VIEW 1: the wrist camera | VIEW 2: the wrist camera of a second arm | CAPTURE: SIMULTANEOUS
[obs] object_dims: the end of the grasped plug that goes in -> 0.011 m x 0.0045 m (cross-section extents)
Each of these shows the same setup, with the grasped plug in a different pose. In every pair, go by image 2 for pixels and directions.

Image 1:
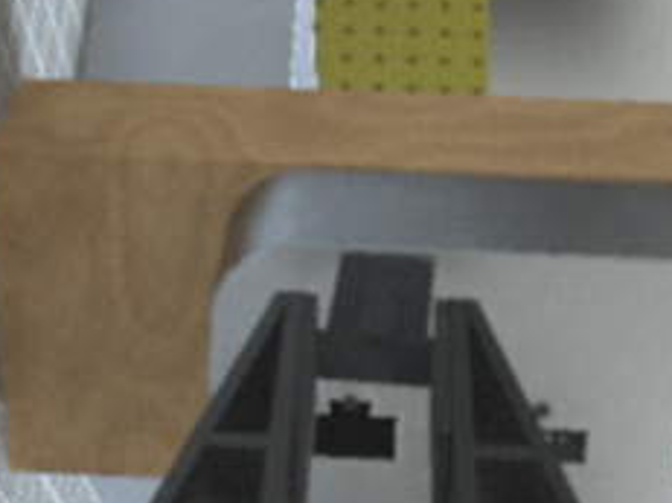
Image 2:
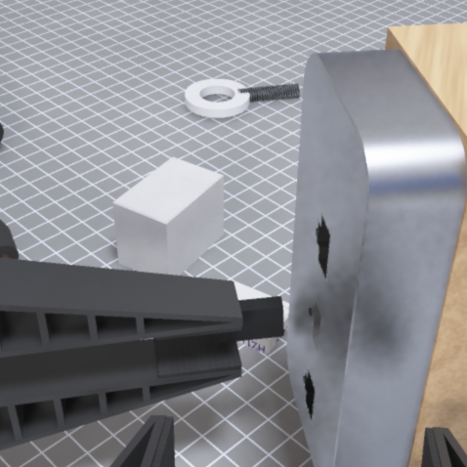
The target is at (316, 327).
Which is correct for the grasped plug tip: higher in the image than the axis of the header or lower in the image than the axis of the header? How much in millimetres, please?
Higher, 3.7 mm
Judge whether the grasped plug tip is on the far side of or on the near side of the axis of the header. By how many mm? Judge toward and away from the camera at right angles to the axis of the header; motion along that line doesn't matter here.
Far side, 32.0 mm
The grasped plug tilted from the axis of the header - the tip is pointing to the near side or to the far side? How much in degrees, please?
Near side, 5.5°
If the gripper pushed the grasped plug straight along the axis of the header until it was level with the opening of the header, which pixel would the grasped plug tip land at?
(289, 315)
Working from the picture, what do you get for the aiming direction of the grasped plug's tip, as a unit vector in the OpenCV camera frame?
[0.99, -0.10, 0.08]

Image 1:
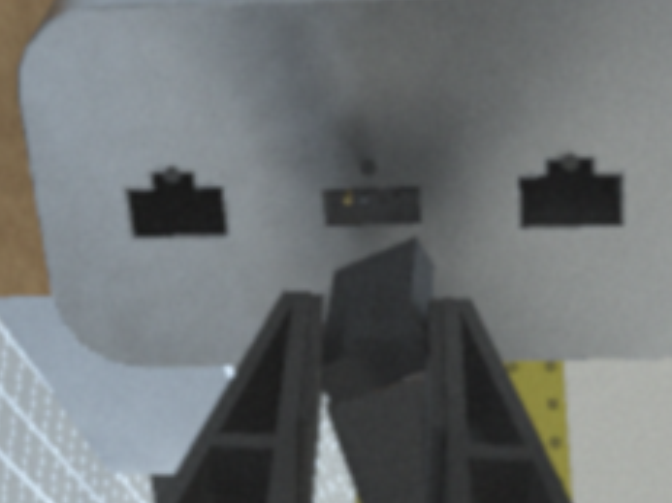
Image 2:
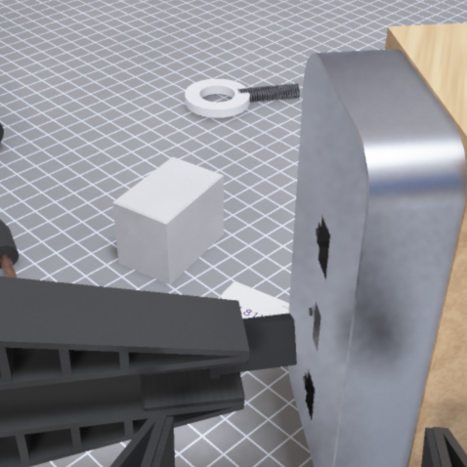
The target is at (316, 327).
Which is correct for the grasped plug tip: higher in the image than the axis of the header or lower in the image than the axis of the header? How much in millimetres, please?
Lower, 2.0 mm
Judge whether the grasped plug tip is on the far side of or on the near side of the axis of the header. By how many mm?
Near side, 4.1 mm
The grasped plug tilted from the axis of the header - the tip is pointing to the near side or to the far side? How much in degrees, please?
Near side, 0.6°
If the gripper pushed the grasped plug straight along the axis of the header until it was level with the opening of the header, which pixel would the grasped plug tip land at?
(321, 335)
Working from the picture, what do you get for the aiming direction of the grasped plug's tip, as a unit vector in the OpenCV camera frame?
[0.98, -0.10, 0.17]

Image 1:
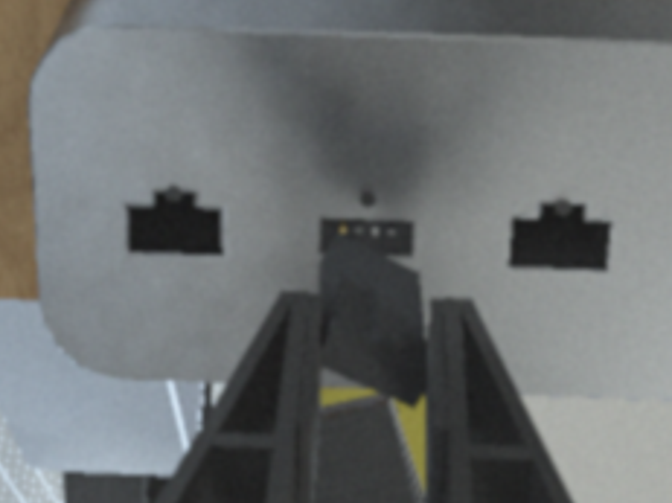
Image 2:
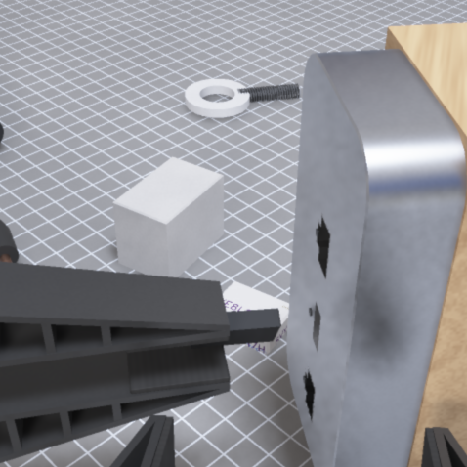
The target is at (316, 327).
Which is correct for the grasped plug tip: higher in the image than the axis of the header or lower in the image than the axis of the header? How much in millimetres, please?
Higher, 1.6 mm
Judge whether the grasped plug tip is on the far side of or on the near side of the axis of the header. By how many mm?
Far side, 1.0 mm
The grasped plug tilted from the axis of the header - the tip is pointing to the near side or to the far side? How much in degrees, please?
Far side, 1.9°
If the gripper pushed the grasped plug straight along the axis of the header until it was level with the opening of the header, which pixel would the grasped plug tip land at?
(314, 320)
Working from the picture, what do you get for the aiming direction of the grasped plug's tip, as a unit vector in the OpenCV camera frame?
[0.98, -0.06, 0.20]

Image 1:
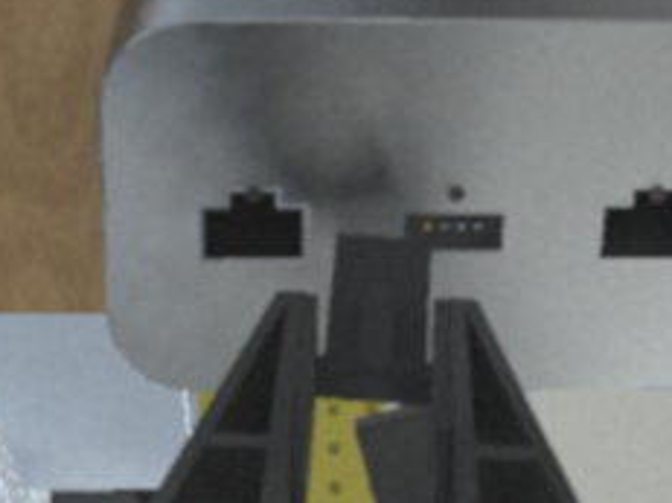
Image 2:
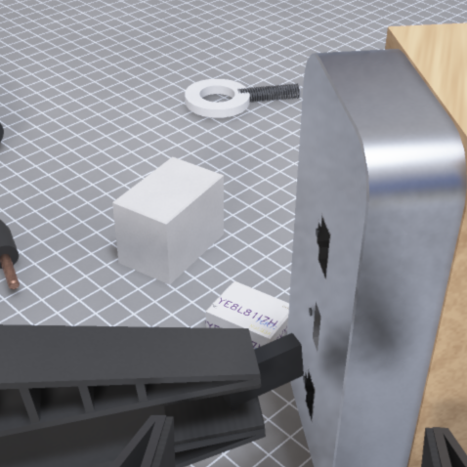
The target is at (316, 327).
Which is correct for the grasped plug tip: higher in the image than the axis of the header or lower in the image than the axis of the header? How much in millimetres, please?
Lower, 5.8 mm
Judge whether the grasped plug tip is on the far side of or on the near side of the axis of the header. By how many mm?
Far side, 6.4 mm
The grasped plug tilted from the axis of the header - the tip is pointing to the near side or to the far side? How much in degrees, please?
Far side, 6.7°
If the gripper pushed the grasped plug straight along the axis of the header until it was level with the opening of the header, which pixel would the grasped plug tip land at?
(313, 352)
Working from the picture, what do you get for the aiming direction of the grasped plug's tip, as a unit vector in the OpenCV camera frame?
[0.88, -0.35, 0.31]

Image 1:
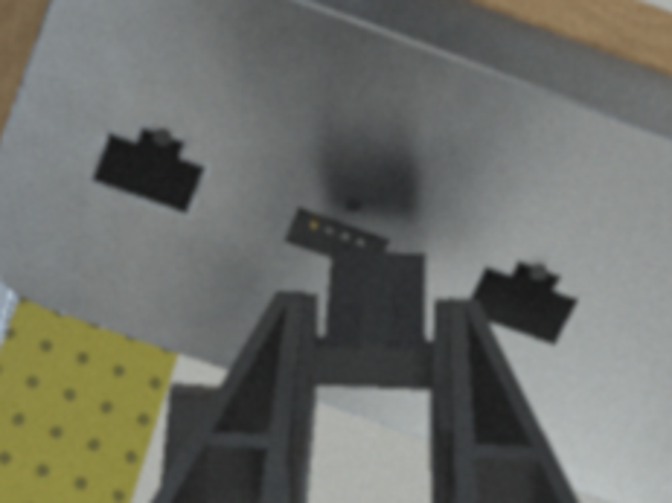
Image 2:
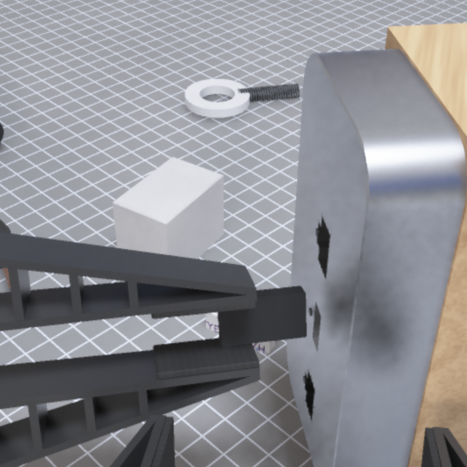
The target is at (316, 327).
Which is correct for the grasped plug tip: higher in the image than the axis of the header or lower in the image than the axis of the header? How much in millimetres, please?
Higher, 4.0 mm
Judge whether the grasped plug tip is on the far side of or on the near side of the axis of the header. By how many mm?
Near side, 3.3 mm
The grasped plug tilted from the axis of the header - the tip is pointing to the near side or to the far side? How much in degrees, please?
0.0°
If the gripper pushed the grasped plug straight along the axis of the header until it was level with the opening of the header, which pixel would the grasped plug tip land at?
(317, 309)
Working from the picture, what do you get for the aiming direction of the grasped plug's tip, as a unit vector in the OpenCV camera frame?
[0.98, -0.09, 0.18]

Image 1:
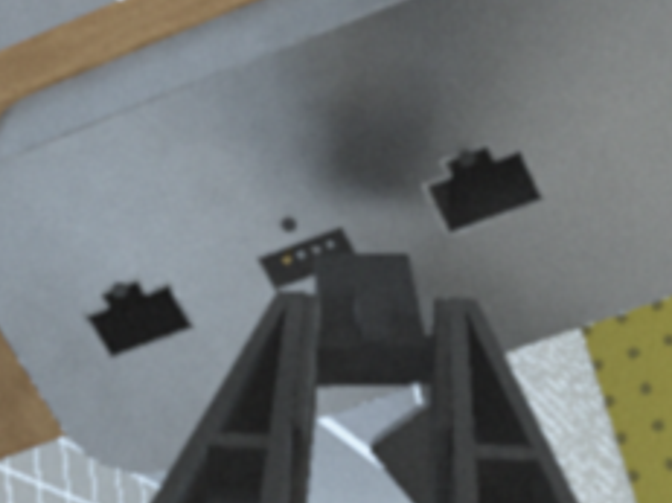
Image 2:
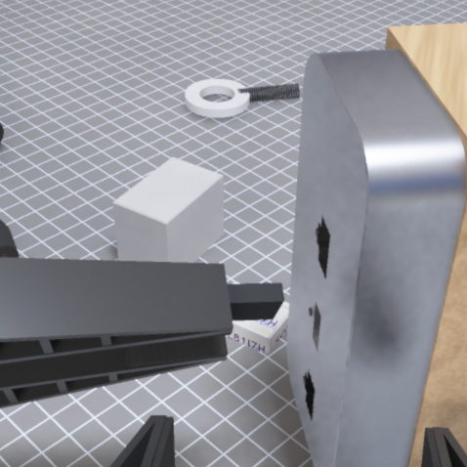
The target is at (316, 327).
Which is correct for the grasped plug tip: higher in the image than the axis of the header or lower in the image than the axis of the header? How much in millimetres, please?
Higher, 6.9 mm
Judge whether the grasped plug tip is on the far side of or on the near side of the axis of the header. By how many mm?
Near side, 4.7 mm
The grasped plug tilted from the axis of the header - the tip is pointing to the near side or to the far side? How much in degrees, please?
Far side, 5.0°
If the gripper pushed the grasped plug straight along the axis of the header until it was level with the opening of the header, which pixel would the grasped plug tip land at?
(317, 297)
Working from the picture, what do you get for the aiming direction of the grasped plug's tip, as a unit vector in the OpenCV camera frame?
[0.97, -0.02, 0.25]
